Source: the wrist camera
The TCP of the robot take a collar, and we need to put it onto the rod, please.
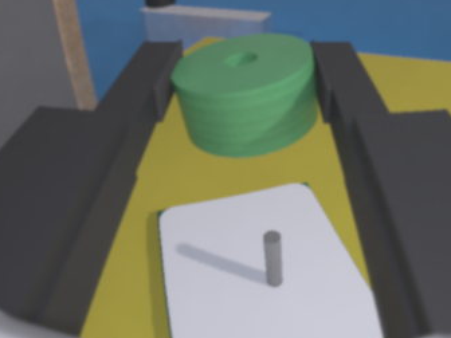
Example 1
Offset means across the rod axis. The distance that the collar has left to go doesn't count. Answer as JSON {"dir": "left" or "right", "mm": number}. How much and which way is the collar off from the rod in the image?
{"dir": "left", "mm": 4}

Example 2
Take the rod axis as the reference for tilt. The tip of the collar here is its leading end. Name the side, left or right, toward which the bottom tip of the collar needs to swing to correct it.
left

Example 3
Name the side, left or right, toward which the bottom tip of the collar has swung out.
right

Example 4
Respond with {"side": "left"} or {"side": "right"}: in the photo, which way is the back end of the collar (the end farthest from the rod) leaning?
{"side": "left"}

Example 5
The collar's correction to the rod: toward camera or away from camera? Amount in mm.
Toward camera, 10 mm.
